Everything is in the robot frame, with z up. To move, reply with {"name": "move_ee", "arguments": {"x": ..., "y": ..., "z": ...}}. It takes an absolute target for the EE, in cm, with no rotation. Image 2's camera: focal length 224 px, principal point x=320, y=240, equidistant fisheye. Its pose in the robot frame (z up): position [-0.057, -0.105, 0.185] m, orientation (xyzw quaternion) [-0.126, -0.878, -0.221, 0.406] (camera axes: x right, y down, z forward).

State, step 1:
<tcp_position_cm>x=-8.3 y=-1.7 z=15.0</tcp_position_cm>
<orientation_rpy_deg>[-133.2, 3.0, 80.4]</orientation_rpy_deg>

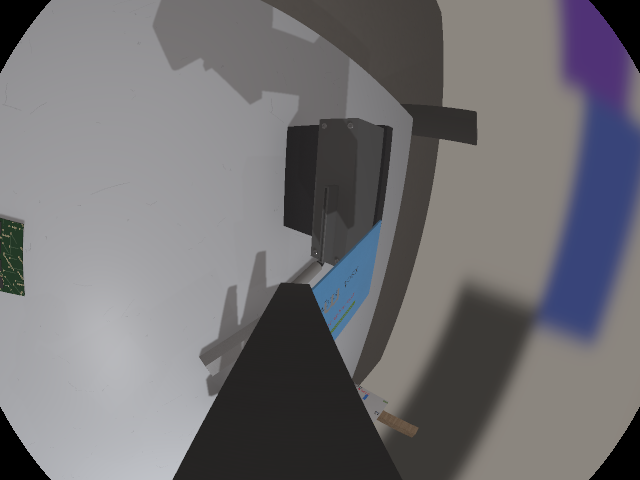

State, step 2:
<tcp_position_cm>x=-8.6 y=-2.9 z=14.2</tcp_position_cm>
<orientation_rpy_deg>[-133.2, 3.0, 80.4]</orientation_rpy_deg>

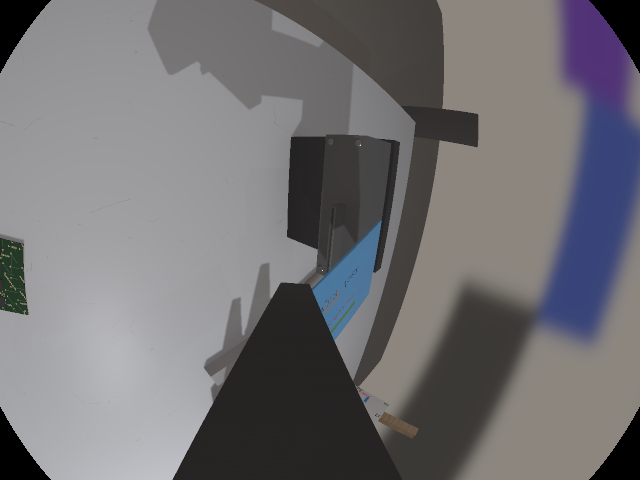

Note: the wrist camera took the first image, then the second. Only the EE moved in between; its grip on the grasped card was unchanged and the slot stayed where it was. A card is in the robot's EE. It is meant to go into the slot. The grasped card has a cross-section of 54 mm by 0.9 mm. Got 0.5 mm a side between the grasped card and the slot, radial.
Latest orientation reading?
[-133.2, 3.0, 80.4]

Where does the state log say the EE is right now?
x=-8.6 y=-2.9 z=14.2

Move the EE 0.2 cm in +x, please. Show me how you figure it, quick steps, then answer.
Now at x=-8.6 y=-2.9 z=14.2
Move by x=0.2 y=0.0 z=0.0
x: -8.6 + 0.2 = -8.4
y: -2.9 + 0.0 = -2.9
z: 14.2 + 0.0 = 14.2
=> {"name": "move_ee", "arguments": {"x": -8.4, "y": -2.9, "z": 14.2}}

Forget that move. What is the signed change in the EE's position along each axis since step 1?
x=-0.3 y=-1.2 z=-0.8

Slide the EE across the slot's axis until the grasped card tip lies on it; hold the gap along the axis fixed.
{"name": "move_ee", "arguments": {"x": -8.5, "y": -2.4, "z": 10.4}}
